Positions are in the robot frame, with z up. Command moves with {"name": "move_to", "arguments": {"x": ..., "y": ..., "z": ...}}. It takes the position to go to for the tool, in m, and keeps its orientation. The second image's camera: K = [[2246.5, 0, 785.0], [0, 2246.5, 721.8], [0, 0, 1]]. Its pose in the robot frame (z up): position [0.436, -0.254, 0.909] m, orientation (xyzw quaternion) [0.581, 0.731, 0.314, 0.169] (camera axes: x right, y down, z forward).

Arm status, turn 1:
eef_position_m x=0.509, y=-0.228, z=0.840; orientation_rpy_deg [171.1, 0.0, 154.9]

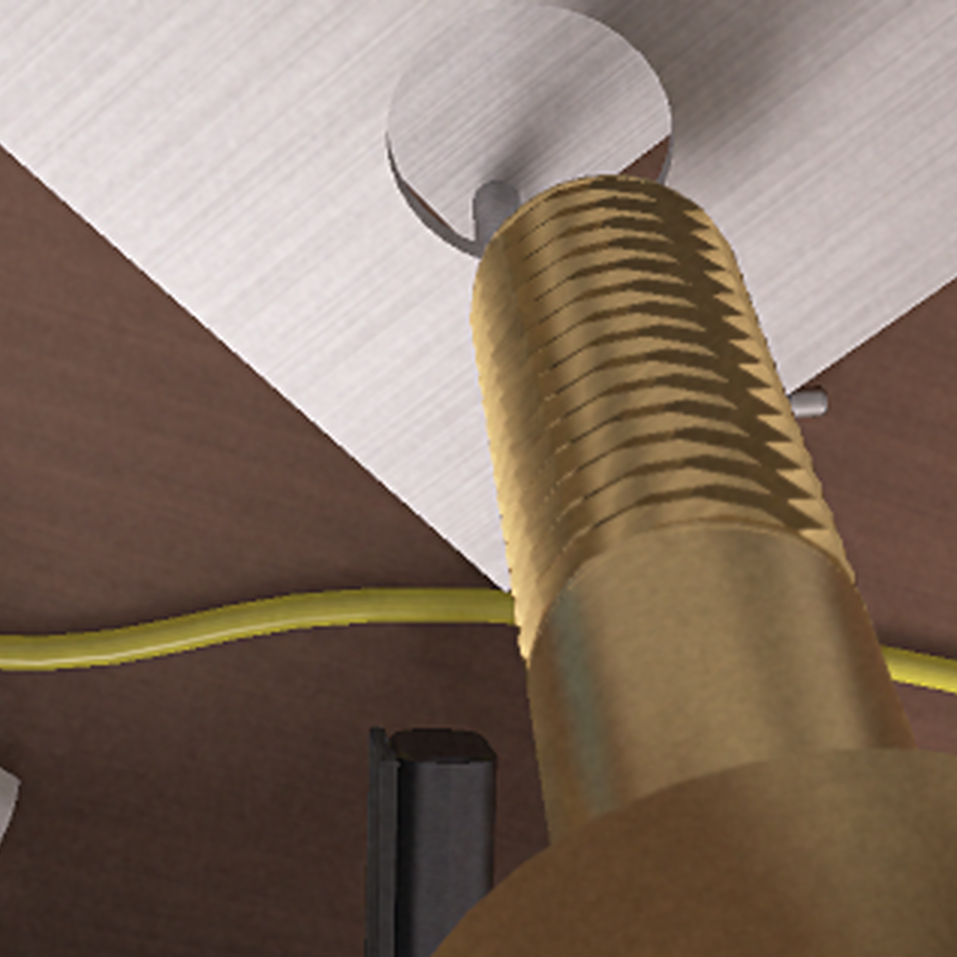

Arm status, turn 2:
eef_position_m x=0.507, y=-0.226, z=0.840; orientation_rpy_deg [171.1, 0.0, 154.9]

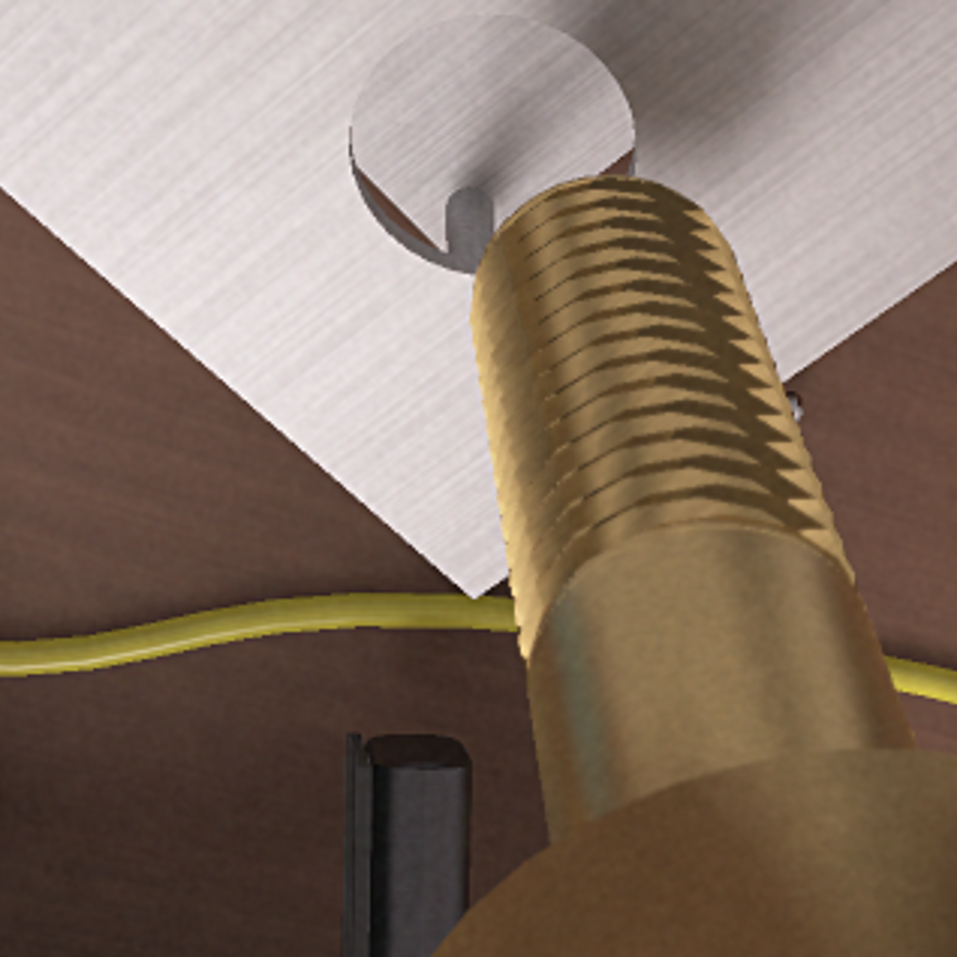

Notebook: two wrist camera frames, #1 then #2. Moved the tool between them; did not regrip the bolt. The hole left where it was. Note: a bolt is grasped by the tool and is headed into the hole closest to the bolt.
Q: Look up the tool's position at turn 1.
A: x=0.509, y=-0.228, z=0.840
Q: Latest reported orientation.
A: [171.1, 0.0, 154.9]
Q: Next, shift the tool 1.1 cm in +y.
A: {"name": "move_to", "arguments": {"x": 0.507, "y": -0.215, "z": 0.840}}
